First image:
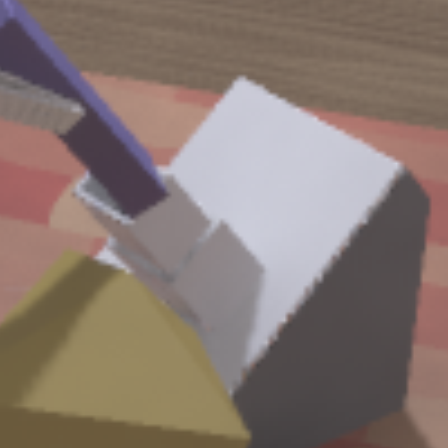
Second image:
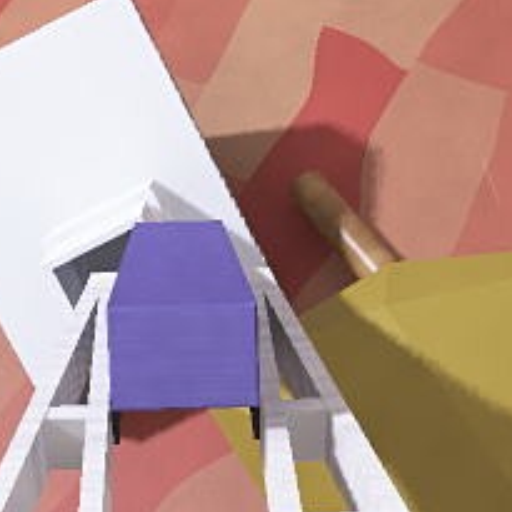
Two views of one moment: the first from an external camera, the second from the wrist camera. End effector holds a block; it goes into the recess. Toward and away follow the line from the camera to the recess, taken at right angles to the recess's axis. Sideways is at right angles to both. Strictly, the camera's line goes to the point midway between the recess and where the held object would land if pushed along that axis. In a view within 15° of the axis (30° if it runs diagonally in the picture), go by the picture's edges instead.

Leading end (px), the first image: (141, 187)
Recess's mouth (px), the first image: (119, 182)
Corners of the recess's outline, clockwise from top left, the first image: (112, 147), (159, 175), (126, 217), (79, 188)
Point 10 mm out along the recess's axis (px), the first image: (100, 160)
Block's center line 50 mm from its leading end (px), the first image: (41, 73)
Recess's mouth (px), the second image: (111, 280)
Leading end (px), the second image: (179, 252)
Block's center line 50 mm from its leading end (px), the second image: (181, 307)
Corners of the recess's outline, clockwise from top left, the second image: (51, 269), (137, 225), (171, 290), (86, 333)
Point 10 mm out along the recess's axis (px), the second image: (107, 289)
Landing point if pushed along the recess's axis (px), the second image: (179, 245)
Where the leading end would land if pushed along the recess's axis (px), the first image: (156, 204)
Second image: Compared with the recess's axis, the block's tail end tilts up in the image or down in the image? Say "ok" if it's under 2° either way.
ok
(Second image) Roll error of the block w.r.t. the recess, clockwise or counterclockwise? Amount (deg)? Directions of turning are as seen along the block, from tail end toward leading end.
Clockwise, 26°
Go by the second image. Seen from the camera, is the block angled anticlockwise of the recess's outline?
No
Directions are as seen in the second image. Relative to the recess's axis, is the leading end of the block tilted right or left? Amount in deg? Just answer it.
0°
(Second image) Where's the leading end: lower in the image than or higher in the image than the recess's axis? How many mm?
Higher, 6 mm
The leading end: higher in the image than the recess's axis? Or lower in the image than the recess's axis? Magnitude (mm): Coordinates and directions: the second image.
Higher, 6 mm
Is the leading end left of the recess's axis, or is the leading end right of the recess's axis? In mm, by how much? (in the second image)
Right, 12 mm
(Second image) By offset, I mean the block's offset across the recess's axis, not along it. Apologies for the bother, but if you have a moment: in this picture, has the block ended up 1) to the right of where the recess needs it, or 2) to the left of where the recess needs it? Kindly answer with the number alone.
1
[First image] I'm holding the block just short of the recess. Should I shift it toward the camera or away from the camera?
I should shift it away from the camera.
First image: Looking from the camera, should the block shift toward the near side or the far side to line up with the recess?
Far side
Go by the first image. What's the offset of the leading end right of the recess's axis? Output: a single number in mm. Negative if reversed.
3
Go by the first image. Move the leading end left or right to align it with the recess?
Left
